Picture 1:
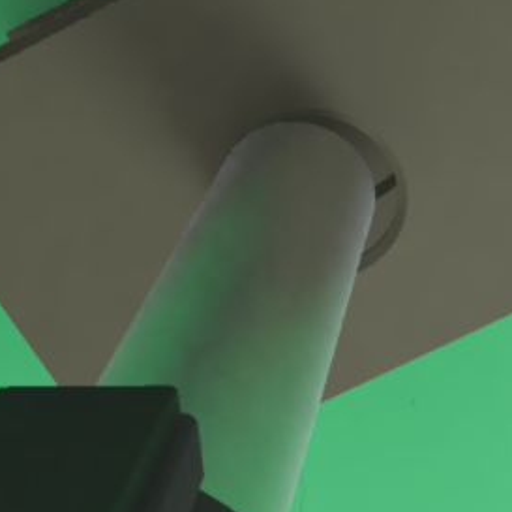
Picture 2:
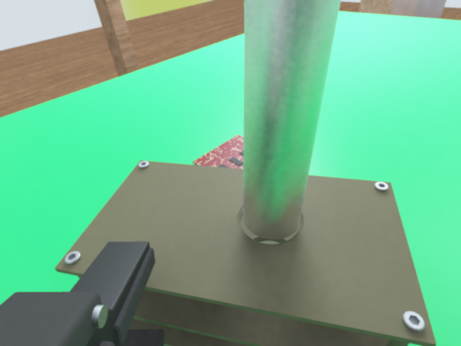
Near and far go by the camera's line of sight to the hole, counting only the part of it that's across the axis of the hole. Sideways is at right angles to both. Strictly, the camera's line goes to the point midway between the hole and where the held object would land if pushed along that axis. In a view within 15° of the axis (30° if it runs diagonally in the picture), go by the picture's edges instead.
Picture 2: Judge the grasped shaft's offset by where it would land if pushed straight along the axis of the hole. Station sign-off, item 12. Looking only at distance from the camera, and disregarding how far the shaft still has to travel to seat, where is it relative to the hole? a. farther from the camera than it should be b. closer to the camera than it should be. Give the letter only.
b
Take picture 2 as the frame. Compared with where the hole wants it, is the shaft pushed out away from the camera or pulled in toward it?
Pulled in
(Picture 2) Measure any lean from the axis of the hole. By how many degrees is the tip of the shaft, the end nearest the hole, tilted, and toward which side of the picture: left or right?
3° to the left
